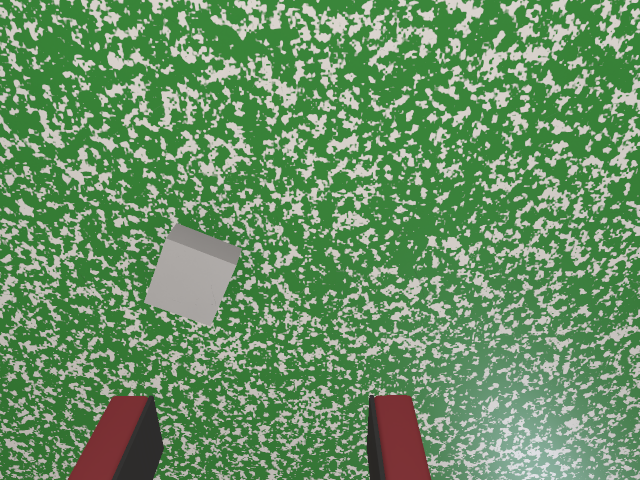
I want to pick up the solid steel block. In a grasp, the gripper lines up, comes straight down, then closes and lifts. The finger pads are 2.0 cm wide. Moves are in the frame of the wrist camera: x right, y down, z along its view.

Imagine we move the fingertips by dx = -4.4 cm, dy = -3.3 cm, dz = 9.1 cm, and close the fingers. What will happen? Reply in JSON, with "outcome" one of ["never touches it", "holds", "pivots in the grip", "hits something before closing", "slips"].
{"outcome": "holds"}
